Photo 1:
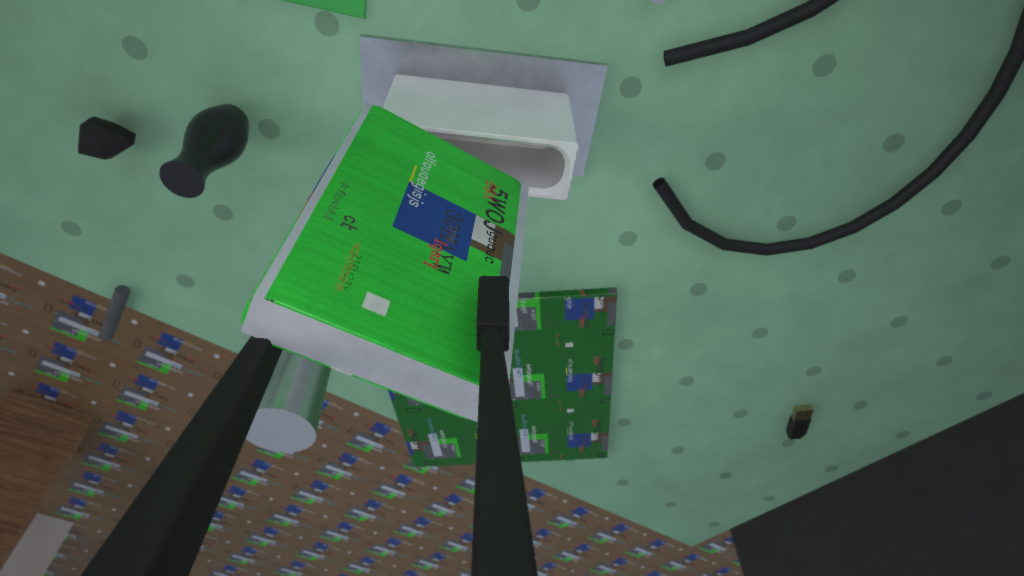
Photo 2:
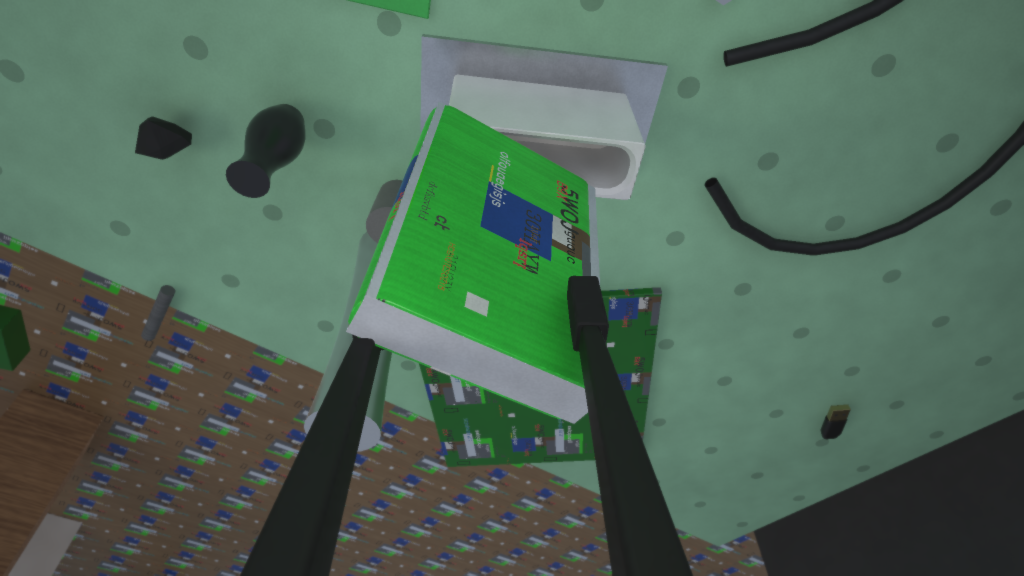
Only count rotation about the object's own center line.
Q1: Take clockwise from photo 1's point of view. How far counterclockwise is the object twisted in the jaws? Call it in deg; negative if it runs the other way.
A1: -28

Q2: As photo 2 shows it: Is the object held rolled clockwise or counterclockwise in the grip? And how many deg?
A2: clockwise, 28 deg

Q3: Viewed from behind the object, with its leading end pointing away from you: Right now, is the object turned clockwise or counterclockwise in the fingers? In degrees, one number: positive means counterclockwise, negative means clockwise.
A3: -28

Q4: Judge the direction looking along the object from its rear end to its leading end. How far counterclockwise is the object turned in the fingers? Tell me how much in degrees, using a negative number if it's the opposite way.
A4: -28
